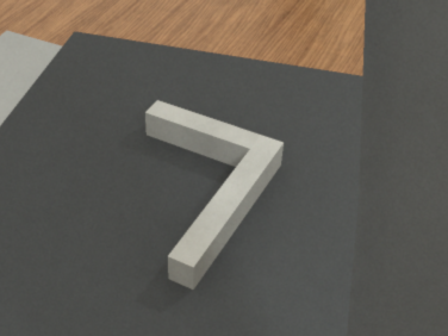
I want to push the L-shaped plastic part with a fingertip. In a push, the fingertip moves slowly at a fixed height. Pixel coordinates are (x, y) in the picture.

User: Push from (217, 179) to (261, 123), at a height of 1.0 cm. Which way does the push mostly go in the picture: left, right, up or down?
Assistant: up

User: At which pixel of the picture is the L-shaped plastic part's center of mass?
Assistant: (217, 176)

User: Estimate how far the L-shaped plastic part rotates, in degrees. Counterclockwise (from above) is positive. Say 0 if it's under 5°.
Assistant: 0
